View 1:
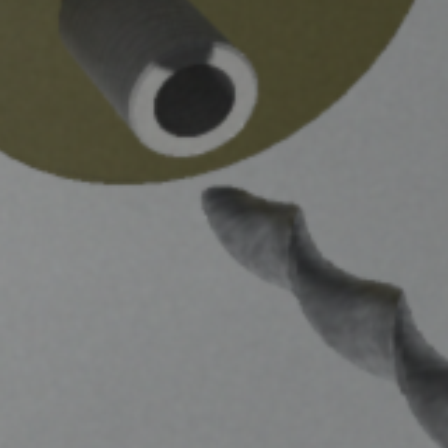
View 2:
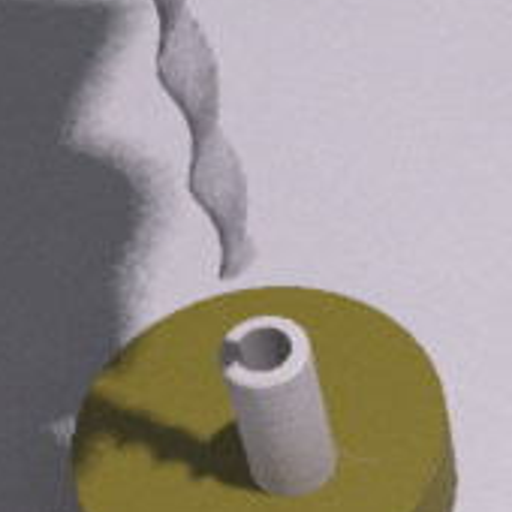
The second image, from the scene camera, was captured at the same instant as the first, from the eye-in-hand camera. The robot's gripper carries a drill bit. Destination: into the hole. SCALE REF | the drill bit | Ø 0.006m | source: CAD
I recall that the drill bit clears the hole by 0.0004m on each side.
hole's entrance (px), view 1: (194, 101)
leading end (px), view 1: (234, 204)
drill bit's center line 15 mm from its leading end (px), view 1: (324, 282)
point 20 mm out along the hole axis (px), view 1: (280, 195)
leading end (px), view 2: (238, 263)
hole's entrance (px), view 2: (263, 349)
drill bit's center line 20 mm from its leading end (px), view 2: (200, 121)
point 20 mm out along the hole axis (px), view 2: (231, 234)
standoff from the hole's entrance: 18.6 mm
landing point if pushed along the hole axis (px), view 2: (267, 369)
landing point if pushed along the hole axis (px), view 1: (159, 116)

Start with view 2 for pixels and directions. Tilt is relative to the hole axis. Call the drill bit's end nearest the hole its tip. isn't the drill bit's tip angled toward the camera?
yes

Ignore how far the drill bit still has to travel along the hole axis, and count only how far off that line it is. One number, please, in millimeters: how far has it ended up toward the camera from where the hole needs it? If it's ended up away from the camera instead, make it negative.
+3.1 mm

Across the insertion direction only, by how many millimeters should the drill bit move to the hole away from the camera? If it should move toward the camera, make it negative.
+3.1 mm
